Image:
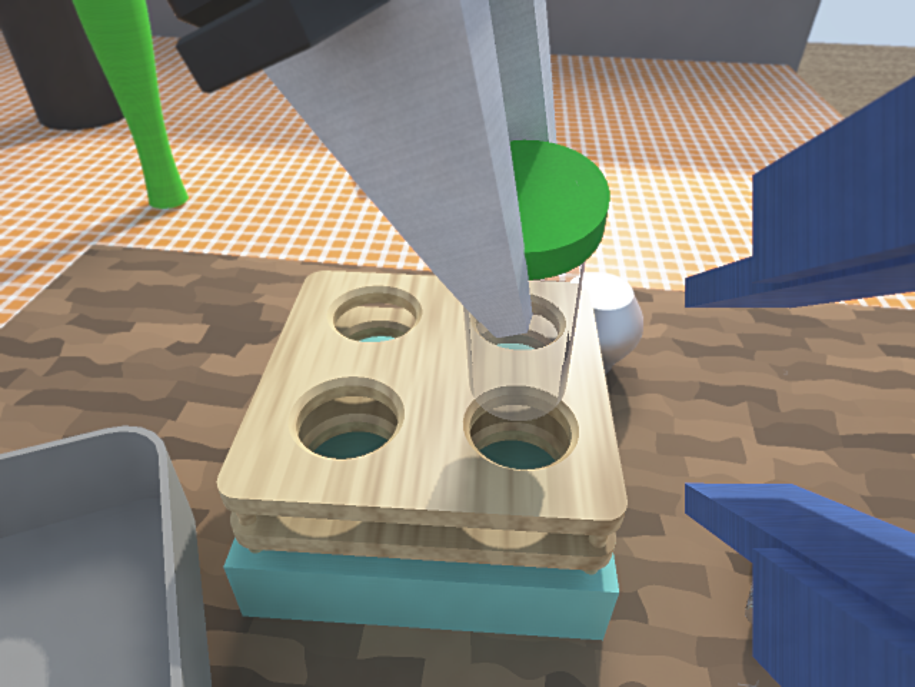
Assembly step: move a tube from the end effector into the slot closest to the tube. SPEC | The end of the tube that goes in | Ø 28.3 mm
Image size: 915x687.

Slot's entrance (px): [520, 425]
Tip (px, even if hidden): [517, 379]
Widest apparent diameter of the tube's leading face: 88 px
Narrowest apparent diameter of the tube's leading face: 73 px
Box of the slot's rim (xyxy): [469, 389, 572, 465]
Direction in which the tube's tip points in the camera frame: [0.06, 0.59, 0.80]
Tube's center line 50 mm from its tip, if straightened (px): [533, 226]
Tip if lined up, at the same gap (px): [525, 388]
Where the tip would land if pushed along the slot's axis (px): [513, 416]

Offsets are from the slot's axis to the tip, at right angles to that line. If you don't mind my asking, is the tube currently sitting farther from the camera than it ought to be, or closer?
farther

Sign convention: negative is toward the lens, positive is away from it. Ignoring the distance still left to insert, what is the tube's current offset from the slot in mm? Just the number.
3.3

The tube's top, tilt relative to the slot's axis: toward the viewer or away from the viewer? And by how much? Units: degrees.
Toward, 15°
